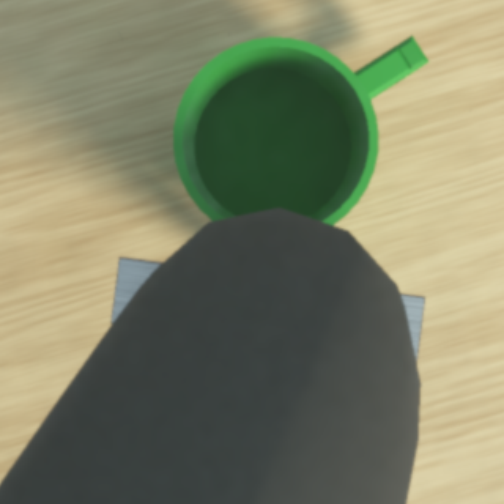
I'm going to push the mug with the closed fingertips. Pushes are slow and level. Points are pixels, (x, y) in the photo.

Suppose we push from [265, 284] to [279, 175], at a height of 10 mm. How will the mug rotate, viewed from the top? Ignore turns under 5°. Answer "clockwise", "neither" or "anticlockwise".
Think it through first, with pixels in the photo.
In the photo, it goes mostly up.
The center of mass is at [286, 136].
The push's line passes through the center of mass.
Pushing up, through the center of mass, slides it with almost no turn.
Answer: neither
